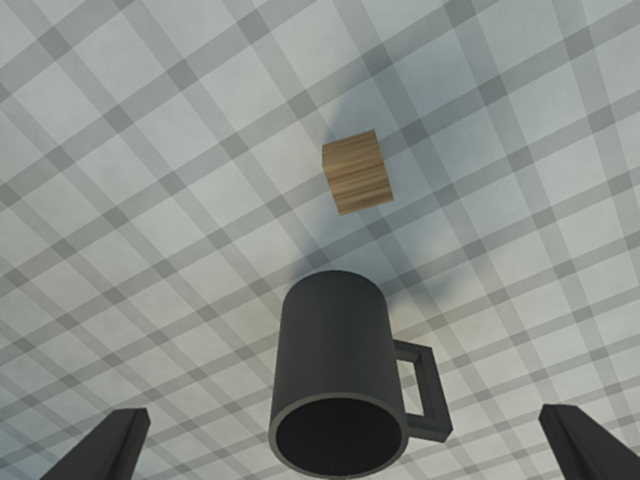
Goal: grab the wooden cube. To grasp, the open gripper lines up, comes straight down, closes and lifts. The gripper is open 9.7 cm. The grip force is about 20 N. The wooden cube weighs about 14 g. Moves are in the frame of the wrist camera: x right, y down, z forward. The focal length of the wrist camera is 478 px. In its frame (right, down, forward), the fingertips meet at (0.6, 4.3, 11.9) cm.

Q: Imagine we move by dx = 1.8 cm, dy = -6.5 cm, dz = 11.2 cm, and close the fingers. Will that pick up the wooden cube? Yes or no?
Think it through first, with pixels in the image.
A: Open fingertips: (268, 196) and (469, 193)
Their height above the table: 3.2 cm
Way in: clear.
Between the pads: nothing. They close 0.4 cm short of it.
Answer: No

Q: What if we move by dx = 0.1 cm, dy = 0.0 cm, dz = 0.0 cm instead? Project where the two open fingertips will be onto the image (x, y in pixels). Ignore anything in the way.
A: (154, 413) and (543, 410)
